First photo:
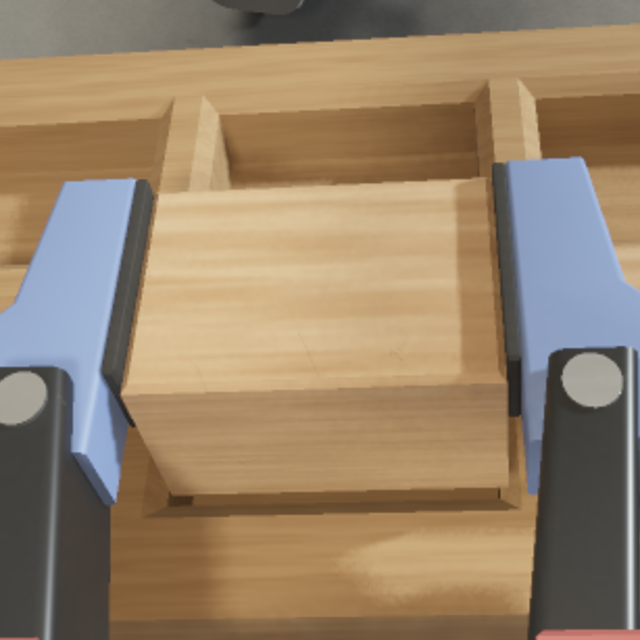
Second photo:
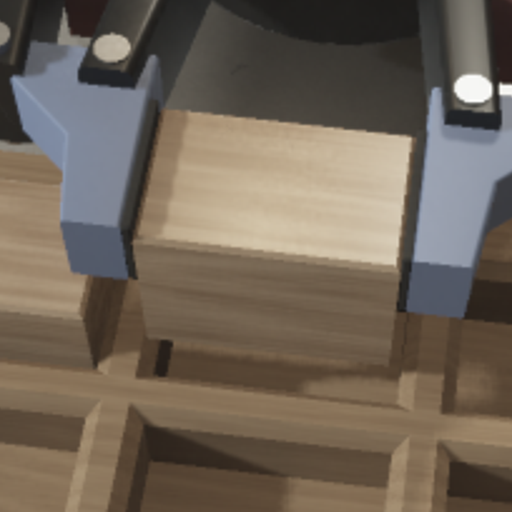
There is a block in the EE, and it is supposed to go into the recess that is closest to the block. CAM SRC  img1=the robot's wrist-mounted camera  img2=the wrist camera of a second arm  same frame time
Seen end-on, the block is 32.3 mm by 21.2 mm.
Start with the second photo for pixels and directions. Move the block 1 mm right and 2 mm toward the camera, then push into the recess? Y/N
Yes. It's already straight, so go ahead.

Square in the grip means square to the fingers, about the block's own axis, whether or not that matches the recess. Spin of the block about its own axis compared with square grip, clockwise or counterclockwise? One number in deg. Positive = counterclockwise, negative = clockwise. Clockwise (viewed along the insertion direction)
0

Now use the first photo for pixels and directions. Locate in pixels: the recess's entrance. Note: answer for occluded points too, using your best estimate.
[333, 390]

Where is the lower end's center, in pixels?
[342, 392]

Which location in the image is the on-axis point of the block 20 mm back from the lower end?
[317, 285]

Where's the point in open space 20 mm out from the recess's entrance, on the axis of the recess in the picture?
[308, 286]

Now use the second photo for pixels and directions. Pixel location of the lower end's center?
[278, 289]

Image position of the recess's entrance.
[286, 314]

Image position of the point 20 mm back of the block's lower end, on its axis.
[277, 193]

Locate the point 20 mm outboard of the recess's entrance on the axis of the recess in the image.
[286, 221]

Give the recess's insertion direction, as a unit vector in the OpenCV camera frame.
[-0.04, 0.42, 0.91]

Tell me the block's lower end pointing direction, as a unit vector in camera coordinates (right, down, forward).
[-0.04, 0.42, 0.91]

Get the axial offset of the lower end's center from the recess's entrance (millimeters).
3 mm

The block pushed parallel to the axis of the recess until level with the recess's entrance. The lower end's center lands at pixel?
[278, 302]

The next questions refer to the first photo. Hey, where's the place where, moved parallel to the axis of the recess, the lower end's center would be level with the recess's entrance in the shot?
[345, 406]

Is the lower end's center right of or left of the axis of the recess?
right
